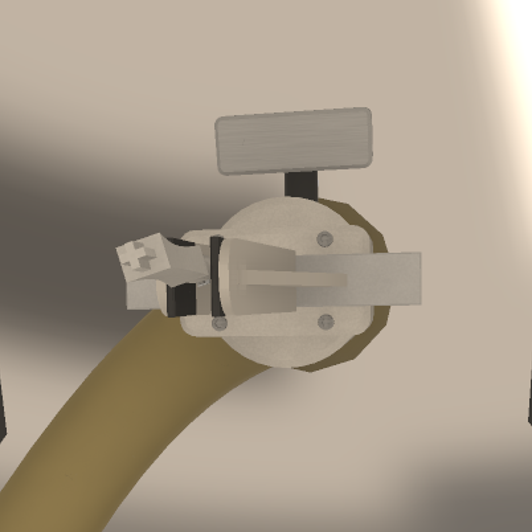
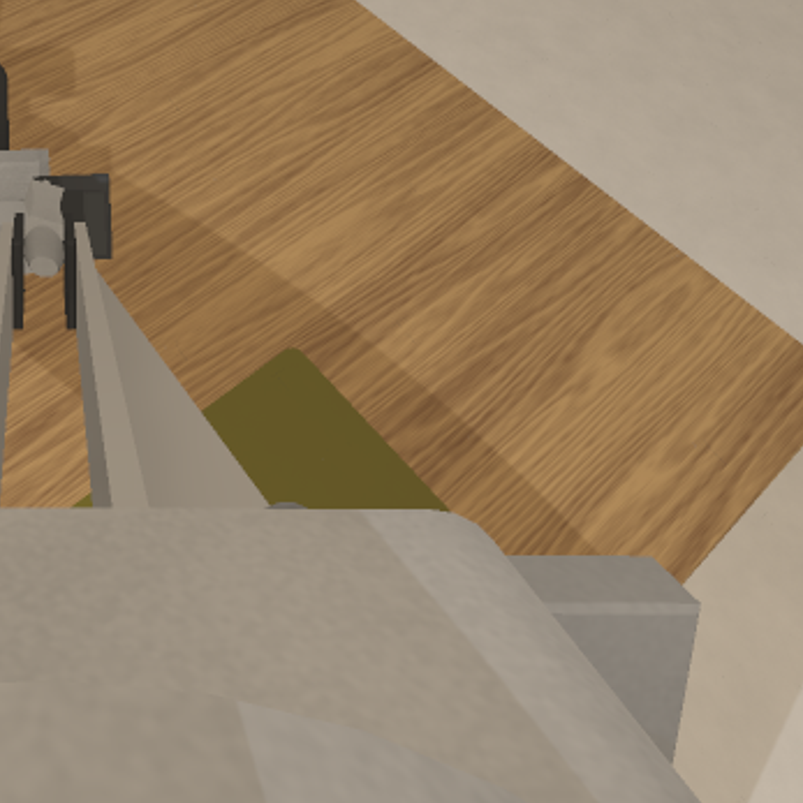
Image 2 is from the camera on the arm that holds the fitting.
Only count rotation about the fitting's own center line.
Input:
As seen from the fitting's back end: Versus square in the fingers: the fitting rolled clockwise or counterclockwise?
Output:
Clockwise
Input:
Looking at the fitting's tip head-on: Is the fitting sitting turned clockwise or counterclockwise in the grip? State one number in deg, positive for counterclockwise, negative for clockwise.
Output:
+17
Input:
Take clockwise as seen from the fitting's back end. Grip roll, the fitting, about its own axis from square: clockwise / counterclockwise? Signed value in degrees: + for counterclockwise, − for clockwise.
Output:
-17
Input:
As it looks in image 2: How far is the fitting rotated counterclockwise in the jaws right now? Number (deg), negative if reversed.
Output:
-17
